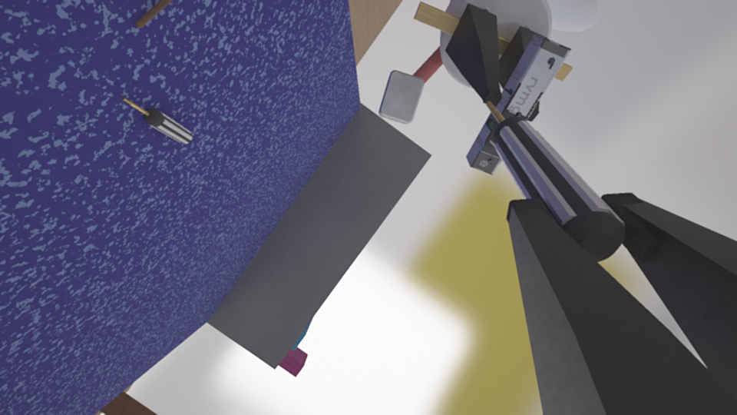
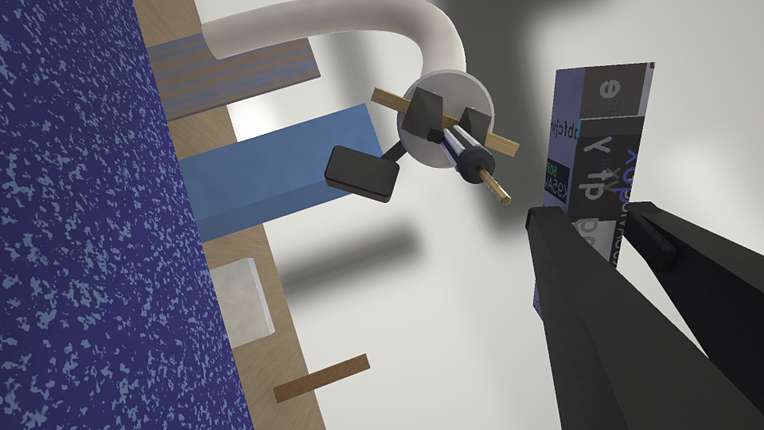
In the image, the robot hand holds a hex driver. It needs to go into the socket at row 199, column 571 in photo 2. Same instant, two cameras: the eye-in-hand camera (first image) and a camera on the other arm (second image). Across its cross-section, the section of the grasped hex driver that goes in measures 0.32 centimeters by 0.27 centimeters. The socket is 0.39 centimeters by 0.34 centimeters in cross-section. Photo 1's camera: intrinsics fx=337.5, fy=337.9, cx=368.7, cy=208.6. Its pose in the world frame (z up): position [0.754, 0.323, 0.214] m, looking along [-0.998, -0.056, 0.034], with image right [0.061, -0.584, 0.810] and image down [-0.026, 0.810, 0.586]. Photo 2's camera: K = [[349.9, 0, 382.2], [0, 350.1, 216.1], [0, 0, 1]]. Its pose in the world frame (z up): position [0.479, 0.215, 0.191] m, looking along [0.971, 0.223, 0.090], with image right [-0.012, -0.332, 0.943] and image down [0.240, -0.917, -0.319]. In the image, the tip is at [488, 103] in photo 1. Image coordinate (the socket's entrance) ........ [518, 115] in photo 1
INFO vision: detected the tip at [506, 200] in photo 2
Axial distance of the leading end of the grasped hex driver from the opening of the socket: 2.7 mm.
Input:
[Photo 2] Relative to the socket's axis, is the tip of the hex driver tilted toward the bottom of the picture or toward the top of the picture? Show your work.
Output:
Tip at [506, 200]
50 mm back along its center line: [473, 162]
If it were straight, that would be at [472, 165]
The difference has a component of 3.1 px toward the top of the picture
At about 2.24 px/mm, that's 3.1 / 2.24 = 1.4 mm
Its tail end leans asin(1.4 / 50) = 2° that way, so its tip points toward the bottom of the picture
Final answer: Down
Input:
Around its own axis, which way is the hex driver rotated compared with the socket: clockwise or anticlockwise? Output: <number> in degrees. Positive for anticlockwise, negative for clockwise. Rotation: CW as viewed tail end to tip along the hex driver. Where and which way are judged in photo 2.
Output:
6
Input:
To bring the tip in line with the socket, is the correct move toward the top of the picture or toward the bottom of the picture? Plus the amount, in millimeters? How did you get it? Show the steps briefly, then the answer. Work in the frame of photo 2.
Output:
Tip at [506, 200], socket at [571, 199]
Gap along the axis ≈ 2.7 mm
Pushed straight in, it lands at [508, 203]
Its miss has a component of 4.3 px toward the bottom of the picture
Scale that way ≈ 3.19 px/mm
Offset = 4.3 / 3.19 = 1.3 mm
Final answer: 1.3 mm up
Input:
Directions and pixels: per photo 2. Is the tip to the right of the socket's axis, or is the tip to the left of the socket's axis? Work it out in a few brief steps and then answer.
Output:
Tip at [506, 200], socket at [571, 199]
Gap along the axis ≈ 2.7 mm
Pushed straight in, it lands at [508, 203]
Its miss has a component of 61.9 px to the left
Scale that way ≈ 3.35 px/mm
Offset = 61.9 / 3.35 = 18.5 mm
Final answer: Left
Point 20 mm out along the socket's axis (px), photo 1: [530, 127]
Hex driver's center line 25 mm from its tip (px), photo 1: [500, 120]
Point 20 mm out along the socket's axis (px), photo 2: [544, 182]
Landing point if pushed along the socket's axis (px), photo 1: [487, 102]
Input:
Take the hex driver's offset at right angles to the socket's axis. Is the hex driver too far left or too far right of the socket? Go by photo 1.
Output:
left
